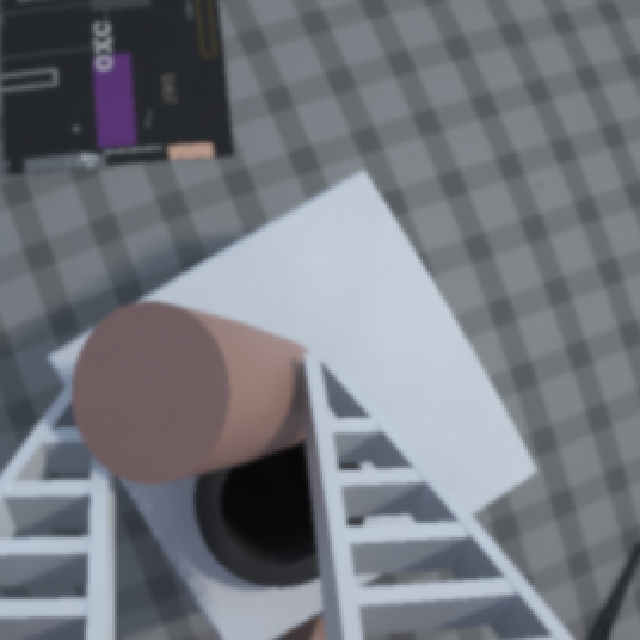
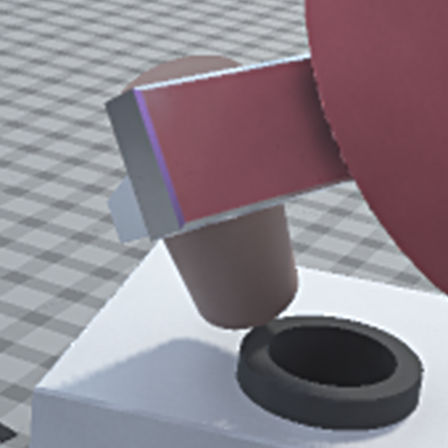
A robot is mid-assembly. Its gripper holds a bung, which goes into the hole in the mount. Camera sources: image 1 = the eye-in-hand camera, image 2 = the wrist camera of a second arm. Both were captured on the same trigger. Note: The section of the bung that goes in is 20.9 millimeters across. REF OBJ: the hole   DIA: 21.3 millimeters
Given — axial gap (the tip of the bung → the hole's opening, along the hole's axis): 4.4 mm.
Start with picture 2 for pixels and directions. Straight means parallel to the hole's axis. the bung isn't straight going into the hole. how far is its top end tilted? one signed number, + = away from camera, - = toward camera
-23°
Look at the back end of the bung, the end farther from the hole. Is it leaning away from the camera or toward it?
Toward it
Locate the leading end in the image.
(246, 290)
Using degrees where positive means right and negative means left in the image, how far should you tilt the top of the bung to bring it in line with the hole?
18°
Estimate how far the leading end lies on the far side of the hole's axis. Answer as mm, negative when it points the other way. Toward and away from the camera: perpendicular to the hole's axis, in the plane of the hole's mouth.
10.7
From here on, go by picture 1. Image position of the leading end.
(275, 392)
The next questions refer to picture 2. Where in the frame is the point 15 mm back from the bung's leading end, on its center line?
(224, 226)
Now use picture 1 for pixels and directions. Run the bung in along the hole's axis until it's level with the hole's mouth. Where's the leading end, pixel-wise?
(272, 393)
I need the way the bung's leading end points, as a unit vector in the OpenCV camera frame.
[0.49, -0.05, 0.87]
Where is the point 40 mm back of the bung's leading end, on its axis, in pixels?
(151, 392)
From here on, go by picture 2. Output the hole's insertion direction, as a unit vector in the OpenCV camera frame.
[-0.10, 0.92, 0.39]
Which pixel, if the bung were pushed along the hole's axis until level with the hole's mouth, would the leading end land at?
(243, 313)
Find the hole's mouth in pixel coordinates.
(331, 355)
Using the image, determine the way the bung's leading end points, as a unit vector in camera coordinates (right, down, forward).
[0.26, 0.71, 0.66]
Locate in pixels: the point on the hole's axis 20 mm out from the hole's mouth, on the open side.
(348, 241)
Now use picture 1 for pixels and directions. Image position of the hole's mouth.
(282, 502)
